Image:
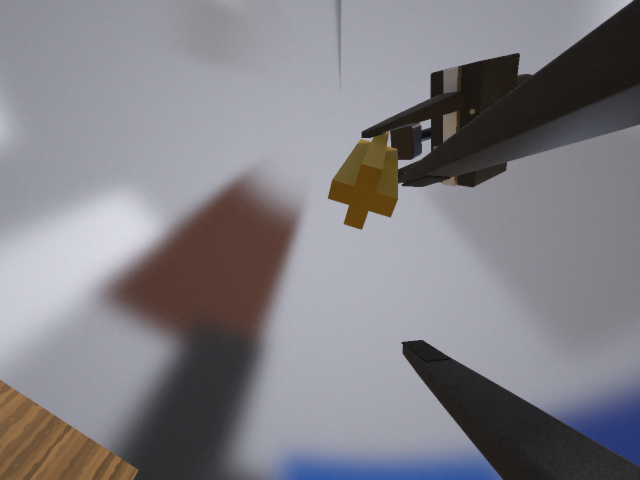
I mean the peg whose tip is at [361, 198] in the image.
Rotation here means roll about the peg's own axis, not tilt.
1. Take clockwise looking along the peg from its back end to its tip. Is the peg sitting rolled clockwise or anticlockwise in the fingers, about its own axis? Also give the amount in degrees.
Anticlockwise, 24°
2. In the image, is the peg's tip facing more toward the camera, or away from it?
Toward
